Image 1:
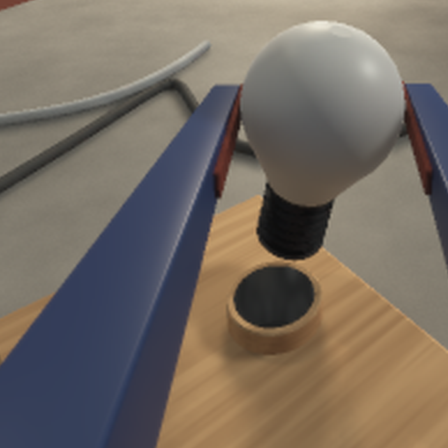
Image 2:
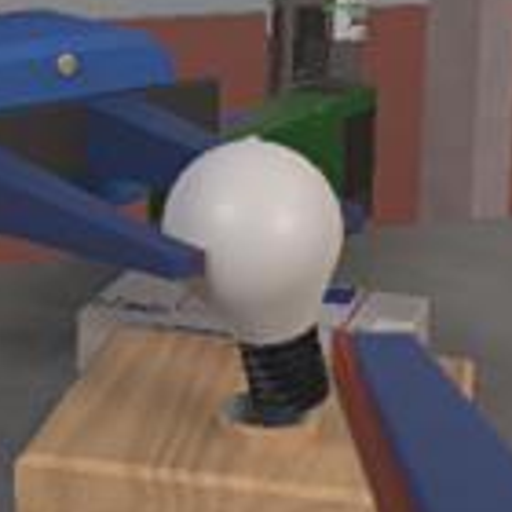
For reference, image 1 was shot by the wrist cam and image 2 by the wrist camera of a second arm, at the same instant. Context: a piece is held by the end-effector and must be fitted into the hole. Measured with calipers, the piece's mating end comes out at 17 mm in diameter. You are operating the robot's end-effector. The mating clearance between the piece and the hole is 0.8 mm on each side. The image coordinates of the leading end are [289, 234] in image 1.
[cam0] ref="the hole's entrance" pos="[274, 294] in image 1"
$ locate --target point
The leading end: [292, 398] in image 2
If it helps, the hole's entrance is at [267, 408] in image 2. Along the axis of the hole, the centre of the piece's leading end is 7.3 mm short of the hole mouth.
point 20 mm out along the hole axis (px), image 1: [271, 220]
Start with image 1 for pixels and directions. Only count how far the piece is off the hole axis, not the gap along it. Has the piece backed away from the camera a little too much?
Yes
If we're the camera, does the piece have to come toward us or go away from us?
toward us
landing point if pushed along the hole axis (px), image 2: [291, 430]
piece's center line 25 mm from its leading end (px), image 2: [266, 289]
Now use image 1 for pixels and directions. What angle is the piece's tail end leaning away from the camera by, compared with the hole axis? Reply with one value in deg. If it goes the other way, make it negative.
-7
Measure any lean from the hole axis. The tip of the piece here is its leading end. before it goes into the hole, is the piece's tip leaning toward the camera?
no
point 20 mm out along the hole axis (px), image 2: [269, 321]
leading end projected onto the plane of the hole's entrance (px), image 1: [290, 259]
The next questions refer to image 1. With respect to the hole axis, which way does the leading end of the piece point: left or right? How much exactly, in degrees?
12 deg left
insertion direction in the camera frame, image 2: [0.01, 0.97, 0.23]
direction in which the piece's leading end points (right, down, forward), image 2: [0.24, 0.93, 0.27]
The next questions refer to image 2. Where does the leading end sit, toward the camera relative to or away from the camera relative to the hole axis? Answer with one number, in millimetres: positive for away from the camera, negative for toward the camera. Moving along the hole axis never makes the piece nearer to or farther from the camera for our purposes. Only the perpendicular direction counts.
-10
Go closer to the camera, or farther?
Farther.
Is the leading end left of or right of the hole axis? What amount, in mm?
5 mm right
